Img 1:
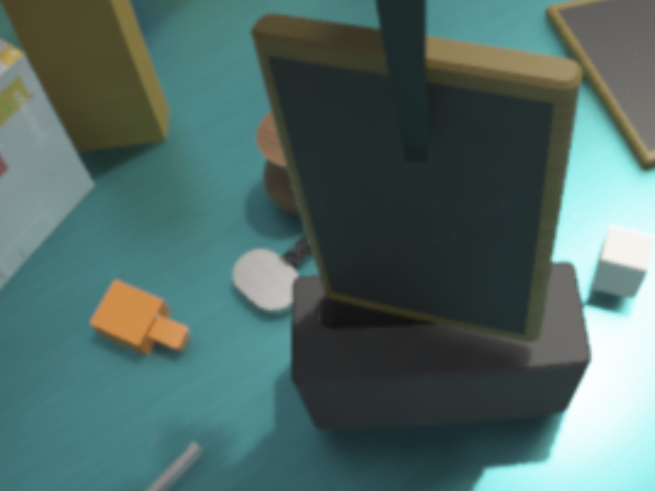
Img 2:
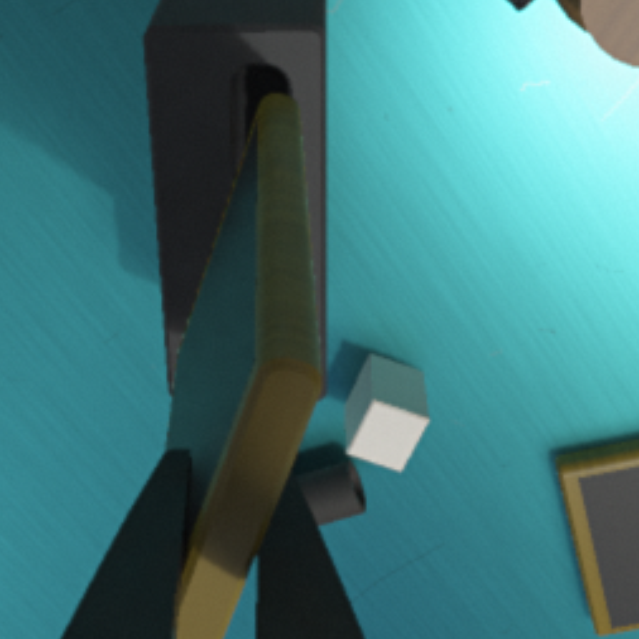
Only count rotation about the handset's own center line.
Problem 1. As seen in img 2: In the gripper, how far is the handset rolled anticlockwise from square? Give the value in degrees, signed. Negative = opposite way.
-17.1

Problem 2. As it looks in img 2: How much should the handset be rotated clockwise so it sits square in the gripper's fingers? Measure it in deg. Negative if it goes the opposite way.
-17.1

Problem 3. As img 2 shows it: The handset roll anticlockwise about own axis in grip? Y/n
No

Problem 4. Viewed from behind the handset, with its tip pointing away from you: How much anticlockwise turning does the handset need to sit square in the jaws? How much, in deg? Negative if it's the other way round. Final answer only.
17.1
